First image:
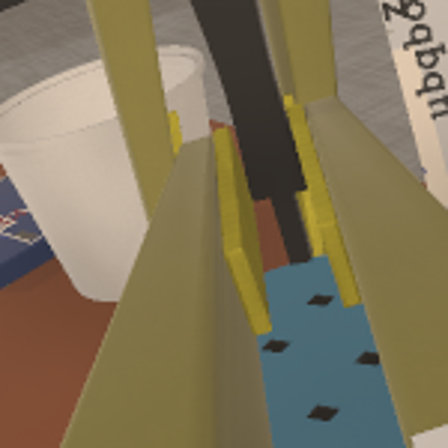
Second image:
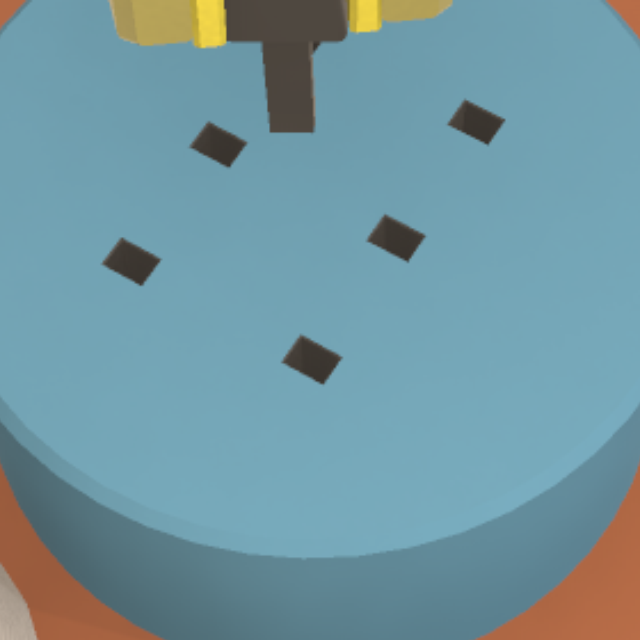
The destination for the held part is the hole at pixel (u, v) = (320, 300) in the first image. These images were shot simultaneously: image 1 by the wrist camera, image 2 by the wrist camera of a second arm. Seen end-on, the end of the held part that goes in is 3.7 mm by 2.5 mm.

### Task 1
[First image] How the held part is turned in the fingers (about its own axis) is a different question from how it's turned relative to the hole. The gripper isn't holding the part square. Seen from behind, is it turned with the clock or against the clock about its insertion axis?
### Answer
It's turned with the clock.
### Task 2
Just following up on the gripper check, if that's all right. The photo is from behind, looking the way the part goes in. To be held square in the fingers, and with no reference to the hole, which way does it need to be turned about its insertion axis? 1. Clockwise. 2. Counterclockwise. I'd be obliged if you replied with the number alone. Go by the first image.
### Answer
2
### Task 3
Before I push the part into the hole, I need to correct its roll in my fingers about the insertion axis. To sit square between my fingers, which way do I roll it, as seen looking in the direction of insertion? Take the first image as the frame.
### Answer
Counterclockwise
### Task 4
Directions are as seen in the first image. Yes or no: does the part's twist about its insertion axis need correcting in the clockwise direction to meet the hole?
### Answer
Yes
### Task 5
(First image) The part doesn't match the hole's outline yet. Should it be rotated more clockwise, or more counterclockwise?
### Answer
It should be rotated more clockwise.
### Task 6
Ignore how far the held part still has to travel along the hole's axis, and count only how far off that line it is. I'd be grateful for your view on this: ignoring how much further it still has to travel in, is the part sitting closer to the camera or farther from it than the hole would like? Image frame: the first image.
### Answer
closer
